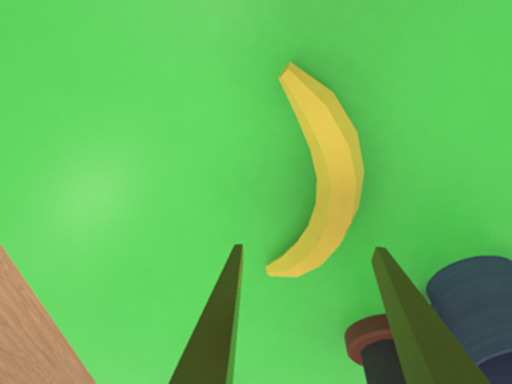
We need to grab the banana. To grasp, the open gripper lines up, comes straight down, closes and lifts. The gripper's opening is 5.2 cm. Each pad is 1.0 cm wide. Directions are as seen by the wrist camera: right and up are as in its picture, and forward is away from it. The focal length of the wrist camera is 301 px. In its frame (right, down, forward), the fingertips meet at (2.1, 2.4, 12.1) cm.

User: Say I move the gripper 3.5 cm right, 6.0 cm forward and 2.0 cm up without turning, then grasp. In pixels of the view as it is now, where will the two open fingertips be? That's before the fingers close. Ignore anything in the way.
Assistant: (305, 197) and (392, 198)

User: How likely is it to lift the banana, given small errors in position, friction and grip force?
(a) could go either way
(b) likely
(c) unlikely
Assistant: c

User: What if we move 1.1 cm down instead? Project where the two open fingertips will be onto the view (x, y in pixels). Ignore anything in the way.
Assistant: (243, 278) and (373, 281)

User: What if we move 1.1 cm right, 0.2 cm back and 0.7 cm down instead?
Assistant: (269, 268) and (402, 271)

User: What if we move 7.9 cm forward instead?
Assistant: (248, 227) and (326, 228)

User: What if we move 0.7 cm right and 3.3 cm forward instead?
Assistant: (259, 238) and (361, 240)

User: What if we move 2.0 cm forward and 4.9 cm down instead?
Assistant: (244, 347) and (356, 351)

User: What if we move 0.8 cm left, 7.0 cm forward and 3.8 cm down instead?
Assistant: (235, 289) and (317, 291)

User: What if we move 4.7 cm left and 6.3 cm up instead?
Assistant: (128, 94) and (256, 94)

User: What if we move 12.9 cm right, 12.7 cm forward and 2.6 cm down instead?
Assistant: (404, 252) and (469, 253)
